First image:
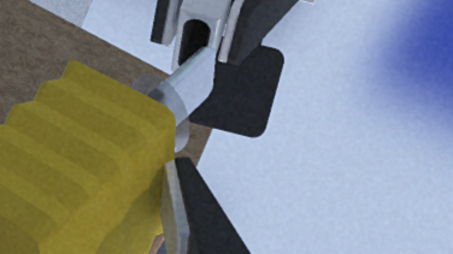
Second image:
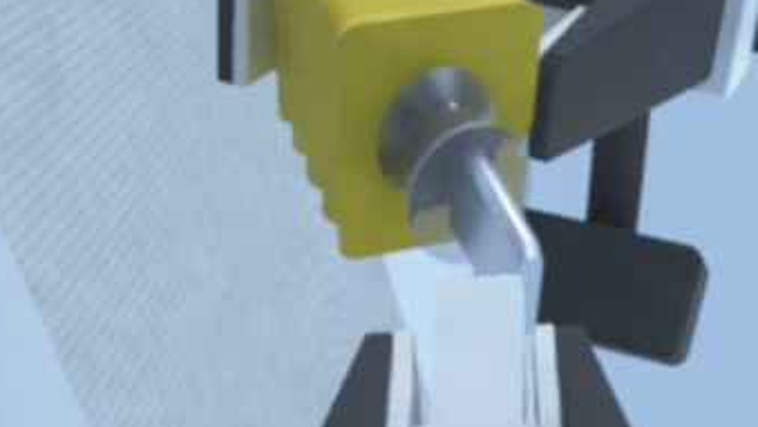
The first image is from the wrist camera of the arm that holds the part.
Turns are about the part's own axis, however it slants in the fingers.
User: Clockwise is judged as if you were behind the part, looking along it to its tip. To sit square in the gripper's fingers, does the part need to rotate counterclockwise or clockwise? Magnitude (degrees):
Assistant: 4° clockwise
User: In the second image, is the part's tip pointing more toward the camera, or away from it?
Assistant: toward
